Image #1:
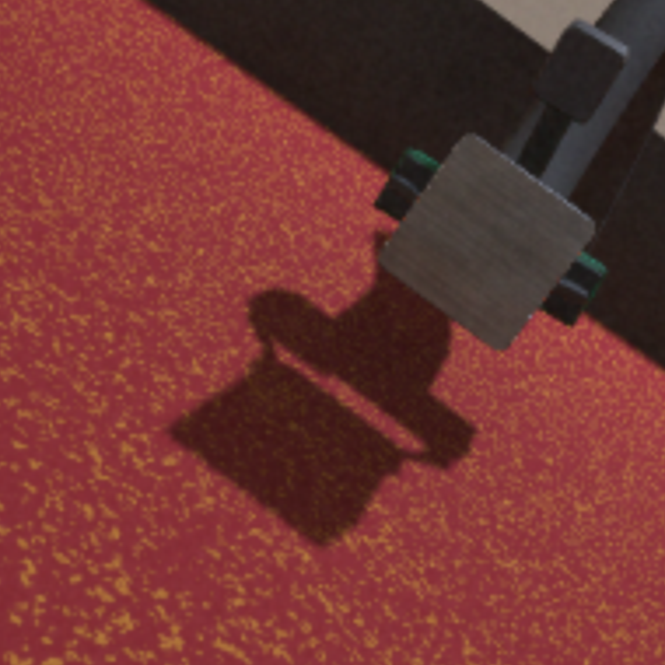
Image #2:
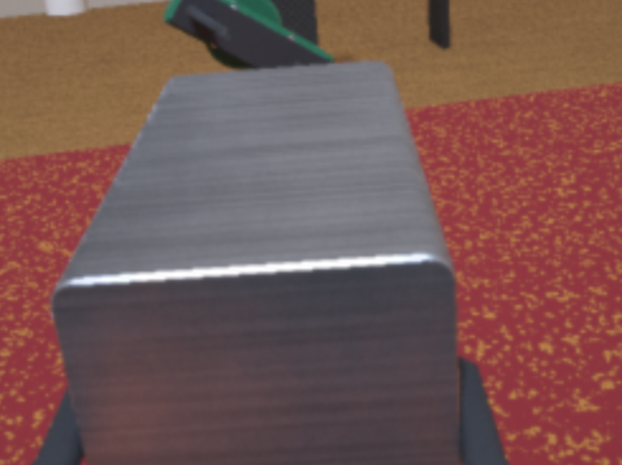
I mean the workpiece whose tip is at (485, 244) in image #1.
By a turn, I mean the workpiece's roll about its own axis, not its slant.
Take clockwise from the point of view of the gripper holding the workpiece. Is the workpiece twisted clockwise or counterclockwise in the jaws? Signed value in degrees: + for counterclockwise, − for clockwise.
5
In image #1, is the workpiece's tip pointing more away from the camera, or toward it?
toward
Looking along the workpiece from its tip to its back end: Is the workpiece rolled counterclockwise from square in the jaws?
no
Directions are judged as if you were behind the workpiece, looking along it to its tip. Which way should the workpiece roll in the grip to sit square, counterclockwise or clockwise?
clockwise
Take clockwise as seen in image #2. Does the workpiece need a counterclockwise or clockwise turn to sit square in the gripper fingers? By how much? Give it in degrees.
5° clockwise
